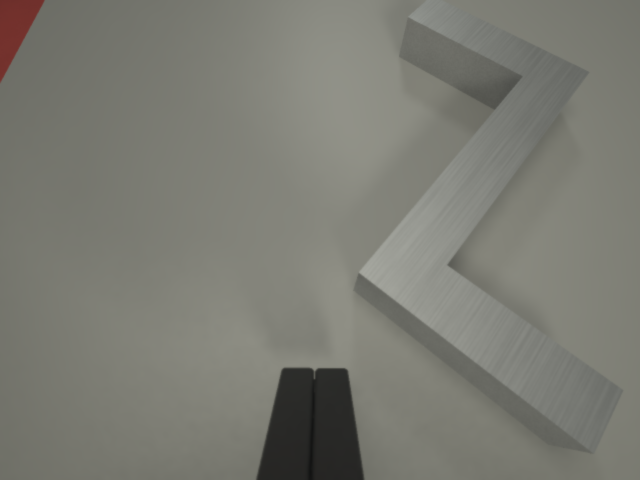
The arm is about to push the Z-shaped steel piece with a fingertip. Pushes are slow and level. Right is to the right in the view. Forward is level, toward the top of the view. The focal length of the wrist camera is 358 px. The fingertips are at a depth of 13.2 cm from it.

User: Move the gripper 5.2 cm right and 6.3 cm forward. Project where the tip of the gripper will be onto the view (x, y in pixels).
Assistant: (433, 227)

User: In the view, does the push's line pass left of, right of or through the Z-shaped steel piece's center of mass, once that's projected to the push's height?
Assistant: Through it

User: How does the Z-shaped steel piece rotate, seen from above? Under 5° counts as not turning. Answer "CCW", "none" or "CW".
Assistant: none
